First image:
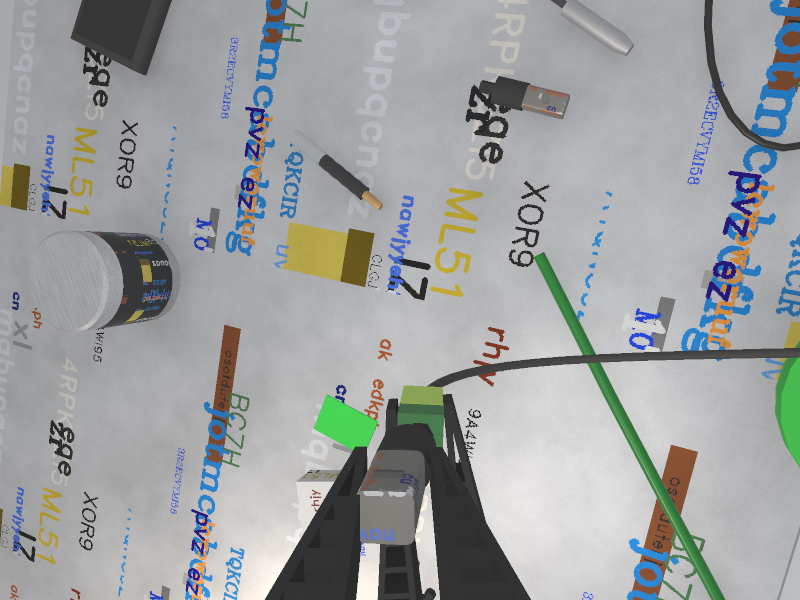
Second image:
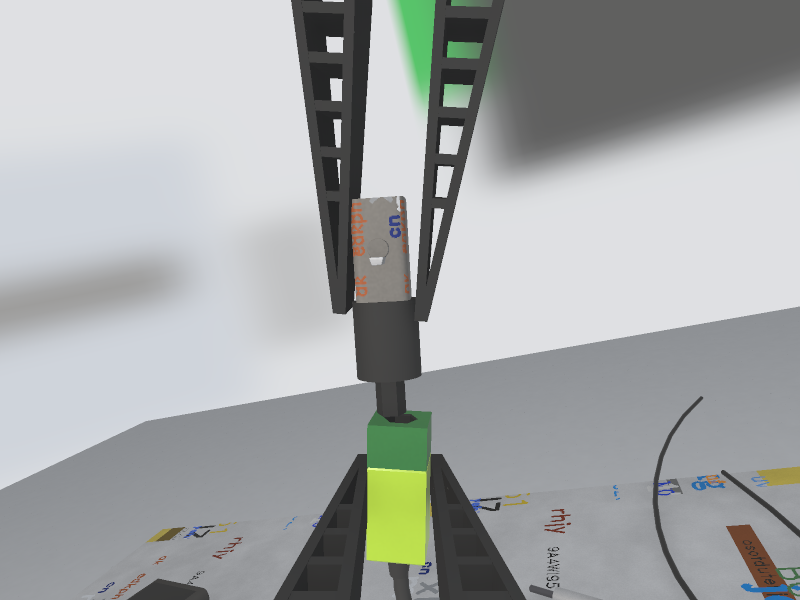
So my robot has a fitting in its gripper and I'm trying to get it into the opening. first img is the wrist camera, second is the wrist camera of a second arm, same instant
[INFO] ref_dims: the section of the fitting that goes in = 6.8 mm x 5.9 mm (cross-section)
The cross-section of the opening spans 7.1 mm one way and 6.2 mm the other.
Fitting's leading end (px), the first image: (412,435)
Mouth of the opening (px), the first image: (420,434)
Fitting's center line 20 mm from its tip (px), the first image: (403,462)
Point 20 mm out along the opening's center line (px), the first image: (417,461)
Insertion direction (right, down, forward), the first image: [0.06, -0.10, 0.99]
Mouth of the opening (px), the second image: (400,418)
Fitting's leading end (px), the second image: (391,413)
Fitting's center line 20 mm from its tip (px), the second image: (386,327)
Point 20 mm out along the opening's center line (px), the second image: (401,332)
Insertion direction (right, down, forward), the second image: [-0.01, 0.99, 0.10]
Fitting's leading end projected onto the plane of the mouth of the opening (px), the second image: (391,417)
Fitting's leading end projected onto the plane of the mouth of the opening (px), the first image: (412,433)
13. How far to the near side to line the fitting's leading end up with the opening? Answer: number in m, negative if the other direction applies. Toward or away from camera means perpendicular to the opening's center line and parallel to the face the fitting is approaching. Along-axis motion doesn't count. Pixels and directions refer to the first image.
0.0000
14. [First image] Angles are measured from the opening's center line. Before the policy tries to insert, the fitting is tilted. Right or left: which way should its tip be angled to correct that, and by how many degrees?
Left, 4 degrees
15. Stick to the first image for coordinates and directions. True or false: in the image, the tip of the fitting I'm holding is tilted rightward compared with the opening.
True
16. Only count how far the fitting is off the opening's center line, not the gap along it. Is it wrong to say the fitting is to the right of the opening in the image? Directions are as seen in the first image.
Yes
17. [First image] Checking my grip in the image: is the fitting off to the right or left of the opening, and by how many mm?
Left, 2.1 mm
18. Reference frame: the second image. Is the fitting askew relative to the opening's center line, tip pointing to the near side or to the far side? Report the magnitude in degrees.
1 degree to the near side
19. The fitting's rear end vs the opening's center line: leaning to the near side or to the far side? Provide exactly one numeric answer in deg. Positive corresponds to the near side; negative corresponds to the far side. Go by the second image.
-1
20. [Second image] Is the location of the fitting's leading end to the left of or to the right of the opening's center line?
Left
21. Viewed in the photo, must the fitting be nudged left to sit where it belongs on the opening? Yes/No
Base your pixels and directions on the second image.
No
